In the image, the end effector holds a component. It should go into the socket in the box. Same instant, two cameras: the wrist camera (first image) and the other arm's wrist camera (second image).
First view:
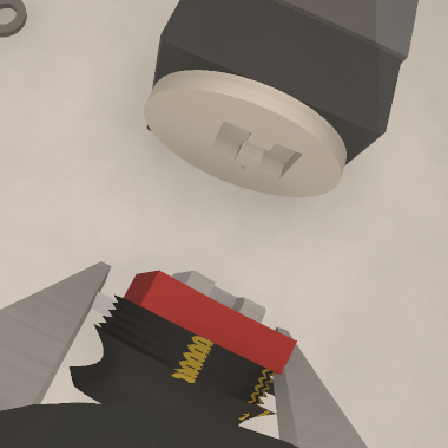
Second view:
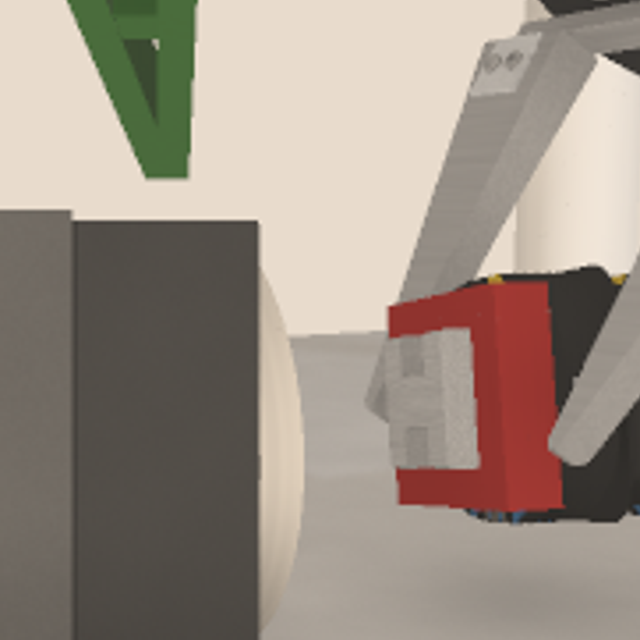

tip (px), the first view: (218,290)
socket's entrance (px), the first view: (253,152)
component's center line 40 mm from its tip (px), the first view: (164,395)
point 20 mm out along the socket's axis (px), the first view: (234,201)
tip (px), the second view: (414,401)
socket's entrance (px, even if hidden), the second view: (195,410)
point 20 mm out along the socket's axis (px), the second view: (291,405)
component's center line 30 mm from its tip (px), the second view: (544,396)
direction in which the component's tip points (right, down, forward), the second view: [-0.95, 0.00, -0.30]
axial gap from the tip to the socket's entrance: 50.7 mm
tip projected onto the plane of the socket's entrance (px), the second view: (183,414)
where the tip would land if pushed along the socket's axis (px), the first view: (265,158)

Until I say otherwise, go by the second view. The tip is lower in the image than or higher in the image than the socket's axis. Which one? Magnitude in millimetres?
lower, 0.5 mm

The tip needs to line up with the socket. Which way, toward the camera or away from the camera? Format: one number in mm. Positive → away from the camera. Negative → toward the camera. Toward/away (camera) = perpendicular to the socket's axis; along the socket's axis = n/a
-5.4

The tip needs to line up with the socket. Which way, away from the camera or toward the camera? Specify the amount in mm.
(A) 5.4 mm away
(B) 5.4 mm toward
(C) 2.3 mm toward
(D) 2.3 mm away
B

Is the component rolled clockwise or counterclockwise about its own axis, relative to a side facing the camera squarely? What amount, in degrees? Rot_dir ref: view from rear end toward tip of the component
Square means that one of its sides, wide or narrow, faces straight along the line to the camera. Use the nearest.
clockwise, 1°

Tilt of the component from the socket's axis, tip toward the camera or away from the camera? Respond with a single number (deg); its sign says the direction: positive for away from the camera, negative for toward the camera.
6

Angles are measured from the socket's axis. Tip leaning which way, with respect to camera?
Away from the camera.

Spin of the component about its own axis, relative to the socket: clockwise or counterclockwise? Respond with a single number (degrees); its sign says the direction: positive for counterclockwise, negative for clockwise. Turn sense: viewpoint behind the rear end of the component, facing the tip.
-9

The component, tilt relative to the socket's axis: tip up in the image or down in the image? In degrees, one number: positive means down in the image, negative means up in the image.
-1

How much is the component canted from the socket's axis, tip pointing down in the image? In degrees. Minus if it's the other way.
-1

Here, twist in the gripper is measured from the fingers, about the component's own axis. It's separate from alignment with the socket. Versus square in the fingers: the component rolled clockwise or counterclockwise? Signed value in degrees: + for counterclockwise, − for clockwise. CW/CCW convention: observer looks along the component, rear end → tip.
-9

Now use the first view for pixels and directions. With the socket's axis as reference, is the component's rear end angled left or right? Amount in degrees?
left, 6°

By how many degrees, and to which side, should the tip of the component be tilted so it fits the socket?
6° to the left
